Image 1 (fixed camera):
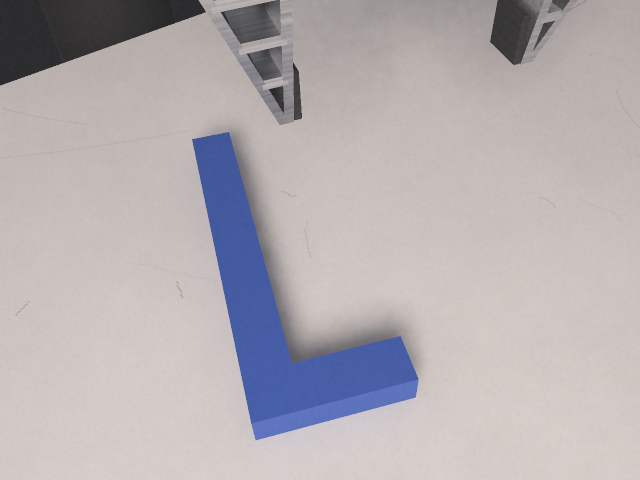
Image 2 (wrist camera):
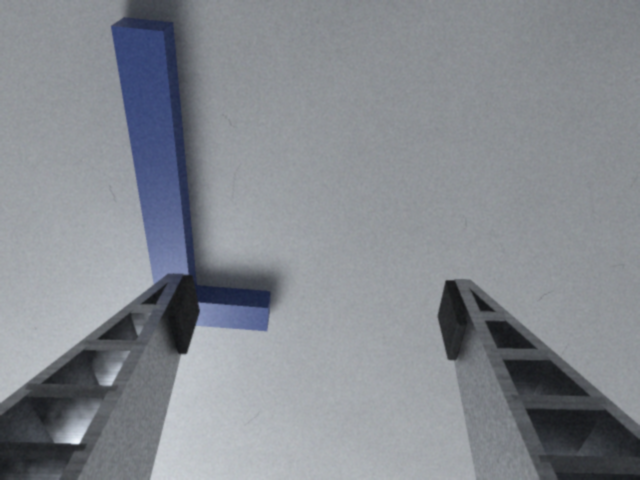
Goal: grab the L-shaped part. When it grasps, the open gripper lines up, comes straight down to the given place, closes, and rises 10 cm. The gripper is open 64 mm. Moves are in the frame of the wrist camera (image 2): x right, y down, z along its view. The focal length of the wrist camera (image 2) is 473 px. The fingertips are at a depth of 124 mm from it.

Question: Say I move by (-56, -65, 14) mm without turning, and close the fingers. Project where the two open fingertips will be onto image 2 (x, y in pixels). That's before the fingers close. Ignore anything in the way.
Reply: (19, 63) and (237, 67)

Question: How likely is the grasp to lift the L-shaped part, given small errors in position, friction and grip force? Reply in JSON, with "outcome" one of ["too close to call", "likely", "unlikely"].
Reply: {"outcome": "likely"}

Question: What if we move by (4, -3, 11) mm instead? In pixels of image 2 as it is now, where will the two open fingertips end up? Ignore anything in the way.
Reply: (222, 279) and (446, 283)

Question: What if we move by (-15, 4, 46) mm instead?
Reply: (189, 288) and (367, 292)

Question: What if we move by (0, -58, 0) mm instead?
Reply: (196, 70) and (440, 74)
